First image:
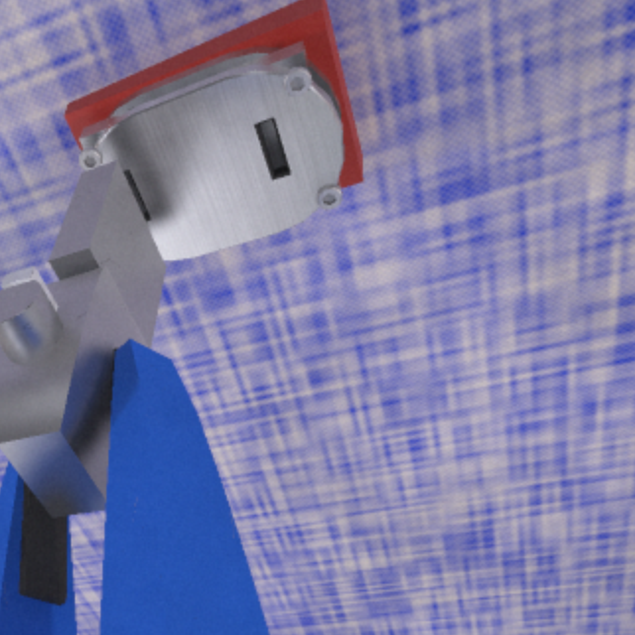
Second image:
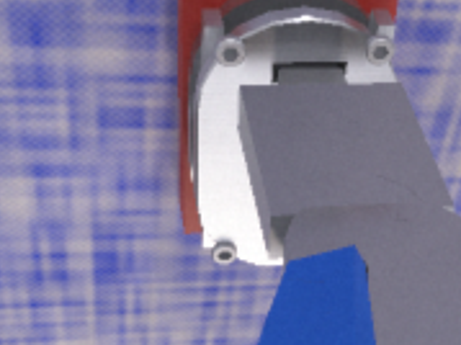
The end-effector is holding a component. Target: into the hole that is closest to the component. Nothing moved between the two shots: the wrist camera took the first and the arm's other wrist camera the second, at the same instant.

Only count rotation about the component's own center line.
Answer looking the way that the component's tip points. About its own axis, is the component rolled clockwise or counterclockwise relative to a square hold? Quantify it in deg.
clockwise, 28 degrees

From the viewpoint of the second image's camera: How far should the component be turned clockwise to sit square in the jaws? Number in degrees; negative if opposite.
-28
